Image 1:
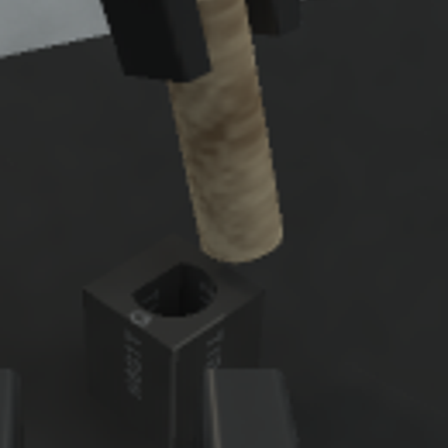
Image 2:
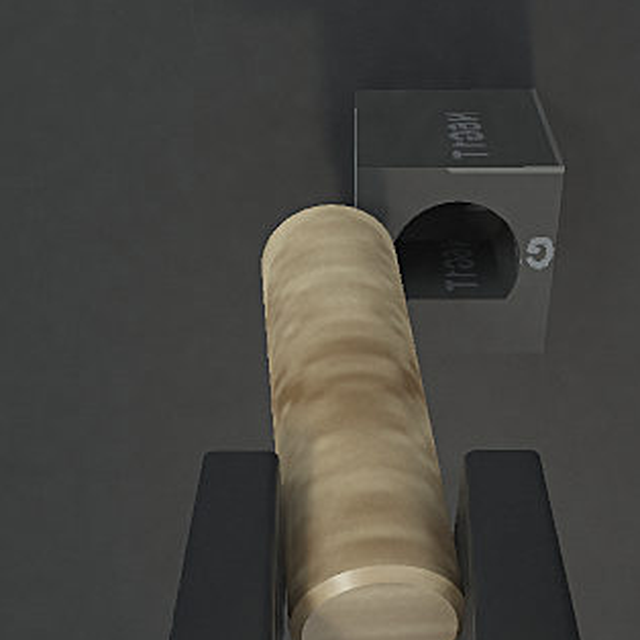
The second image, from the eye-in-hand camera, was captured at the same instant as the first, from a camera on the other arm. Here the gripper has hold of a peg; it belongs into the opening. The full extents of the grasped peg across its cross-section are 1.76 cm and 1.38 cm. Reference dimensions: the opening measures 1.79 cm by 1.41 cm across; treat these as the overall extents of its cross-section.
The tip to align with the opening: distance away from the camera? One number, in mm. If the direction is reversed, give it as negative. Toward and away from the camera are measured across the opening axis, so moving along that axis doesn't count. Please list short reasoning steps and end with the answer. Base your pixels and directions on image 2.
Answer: Image 2: tip at (328, 259), opening at (454, 265)
Image 1: tip at (242, 241), opening at (173, 289)
Let g be the gap along the axis, d the offset away from image 2's camera, and s the offset to the right in image 2
s ≈ -16.8 mm
In image 2 it looks -3.7 mm out along the axis: 0.43 g + 0.89 d + 0.1 s = -3.7
In image 1 it looks 10.5 mm out along the axis: 0.76 g + 0.41 d - 0.5 s = 10.5
Solving: g = 5.4 mm, d = -4.9 mm
=> +4.9
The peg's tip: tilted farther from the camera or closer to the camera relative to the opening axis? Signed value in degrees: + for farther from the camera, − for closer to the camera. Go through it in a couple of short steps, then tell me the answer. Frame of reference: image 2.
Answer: Tip at (328, 259)
50 mm back along its center line: (367, 543)
If it were straight, that would be at (321, 481)
The difference has a component of 70.1 px farther from the camera
At about 7.96 px/mm, that's 70.1 / 7.96 = 8.8 mm
Its rear end leans asin(8.8 / 50) = 10° that way, so its tip points closer to the camera
=> -10
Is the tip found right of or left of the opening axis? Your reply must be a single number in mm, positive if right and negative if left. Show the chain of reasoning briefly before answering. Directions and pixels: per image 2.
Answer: Tip at (328, 259), opening at (454, 265)
Gap along the axis ≈ 5.3 mm
Pushed straight in, it lands at (328, 242)
Its miss has a component of 123.9 px left
Scale that way ≈ 7.39 px/mm
Offset = 123.9 / 7.39 = 16.8 mm
=> -16.8
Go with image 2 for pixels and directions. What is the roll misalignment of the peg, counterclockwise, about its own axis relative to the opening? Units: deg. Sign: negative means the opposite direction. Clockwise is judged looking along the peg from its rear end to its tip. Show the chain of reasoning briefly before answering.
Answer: Across its tip, its midline runs from (270, 262) to (385, 256)
Matched to the opening, that would run from (270, 262) to (385, 256)
So it's rolled about 0°
=> 0
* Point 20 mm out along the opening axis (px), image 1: (174, 212)
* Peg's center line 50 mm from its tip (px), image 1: (203, 31)
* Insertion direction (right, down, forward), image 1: [0.04, 0.65, 0.76]
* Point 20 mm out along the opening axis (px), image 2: (465, 336)
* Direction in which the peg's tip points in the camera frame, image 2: [-0.09, -0.75, 0.65]
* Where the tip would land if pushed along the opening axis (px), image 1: (241, 260)
